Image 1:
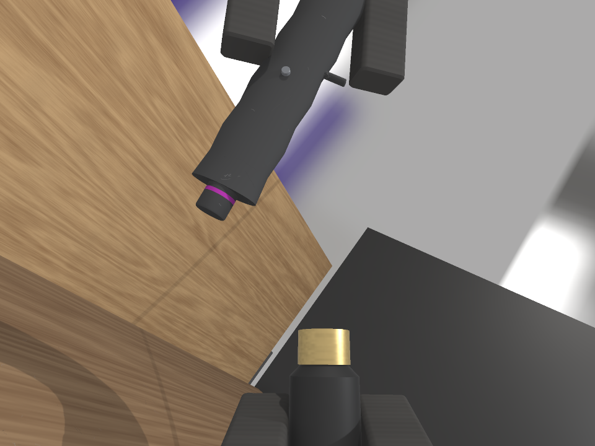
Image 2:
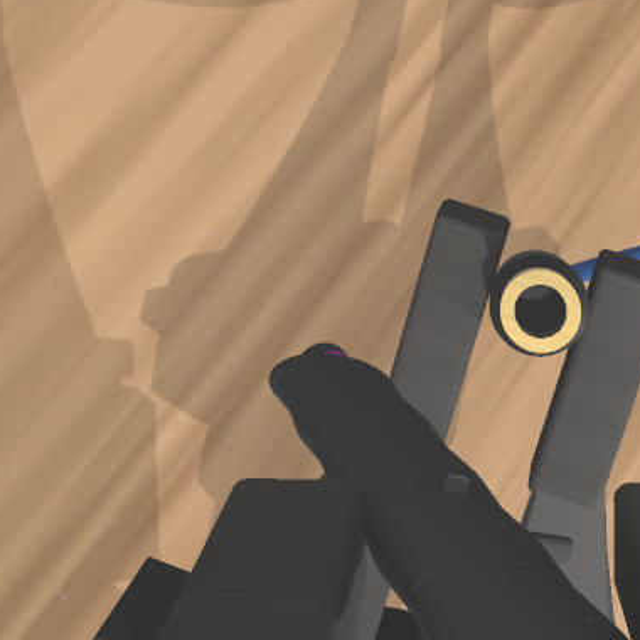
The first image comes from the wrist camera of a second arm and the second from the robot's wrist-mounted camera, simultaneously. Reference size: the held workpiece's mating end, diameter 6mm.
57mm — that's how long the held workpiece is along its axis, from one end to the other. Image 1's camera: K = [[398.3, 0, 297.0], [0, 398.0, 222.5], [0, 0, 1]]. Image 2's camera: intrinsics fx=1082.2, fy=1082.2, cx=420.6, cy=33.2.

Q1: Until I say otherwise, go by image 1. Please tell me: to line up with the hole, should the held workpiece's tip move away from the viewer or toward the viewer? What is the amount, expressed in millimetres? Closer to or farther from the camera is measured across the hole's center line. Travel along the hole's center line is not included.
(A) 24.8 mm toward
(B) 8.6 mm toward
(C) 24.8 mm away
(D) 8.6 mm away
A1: D
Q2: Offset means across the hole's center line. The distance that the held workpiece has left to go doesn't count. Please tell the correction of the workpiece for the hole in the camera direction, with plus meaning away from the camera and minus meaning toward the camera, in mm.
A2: +8.6 mm
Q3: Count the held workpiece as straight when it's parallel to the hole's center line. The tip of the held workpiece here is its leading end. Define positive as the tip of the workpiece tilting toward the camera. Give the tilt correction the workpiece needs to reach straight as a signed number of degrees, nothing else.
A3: 6
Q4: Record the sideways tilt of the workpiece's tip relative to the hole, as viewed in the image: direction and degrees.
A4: Left, 26°
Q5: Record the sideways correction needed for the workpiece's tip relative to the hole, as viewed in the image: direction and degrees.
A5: Right, 26°
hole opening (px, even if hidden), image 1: (323, 330)
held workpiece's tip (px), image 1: (209, 212)
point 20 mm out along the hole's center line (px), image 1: (322, 230)
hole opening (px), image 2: (540, 311)
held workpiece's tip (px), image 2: (321, 370)
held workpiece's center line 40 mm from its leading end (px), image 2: (466, 563)
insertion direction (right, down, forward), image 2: [0.08, 0.16, 0.98]
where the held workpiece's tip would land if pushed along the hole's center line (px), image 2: (349, 345)
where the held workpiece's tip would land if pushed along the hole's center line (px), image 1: (199, 324)
